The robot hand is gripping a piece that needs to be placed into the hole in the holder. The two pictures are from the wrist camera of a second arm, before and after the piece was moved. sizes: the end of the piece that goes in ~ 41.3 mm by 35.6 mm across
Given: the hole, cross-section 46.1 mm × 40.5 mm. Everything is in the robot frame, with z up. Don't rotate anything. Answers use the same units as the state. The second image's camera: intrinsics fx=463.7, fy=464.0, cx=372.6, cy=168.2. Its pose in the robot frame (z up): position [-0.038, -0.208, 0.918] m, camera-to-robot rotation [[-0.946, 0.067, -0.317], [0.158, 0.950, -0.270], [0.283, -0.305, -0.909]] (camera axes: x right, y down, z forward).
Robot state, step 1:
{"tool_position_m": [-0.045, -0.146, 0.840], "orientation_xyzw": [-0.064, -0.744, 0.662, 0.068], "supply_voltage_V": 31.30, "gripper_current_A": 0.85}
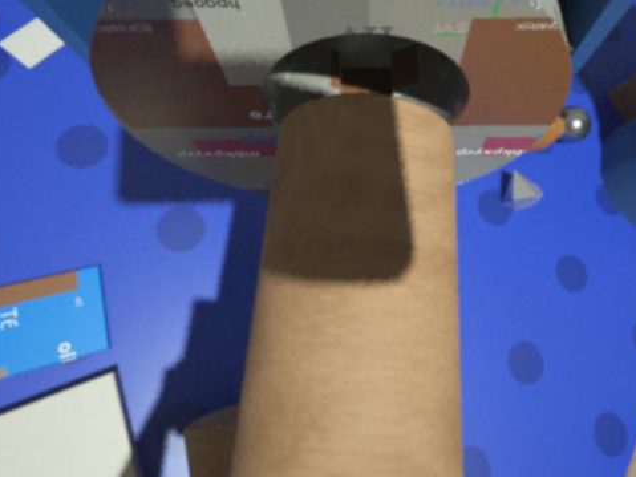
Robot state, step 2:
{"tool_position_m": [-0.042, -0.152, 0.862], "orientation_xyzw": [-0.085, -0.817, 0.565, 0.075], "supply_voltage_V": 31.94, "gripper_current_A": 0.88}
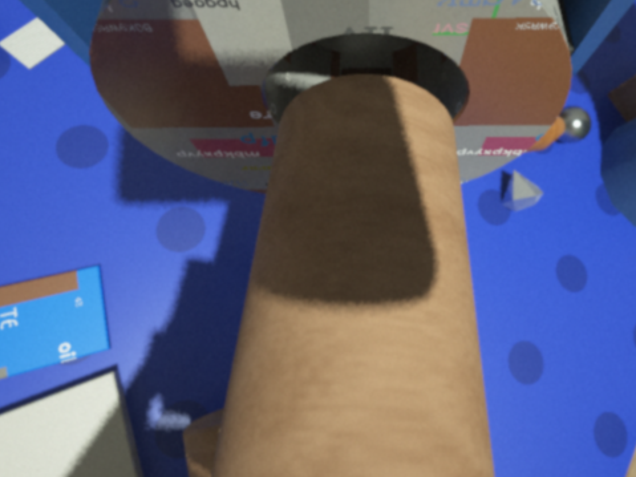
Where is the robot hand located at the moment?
[-0.042, -0.152, 0.862]
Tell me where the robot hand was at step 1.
[-0.045, -0.146, 0.840]
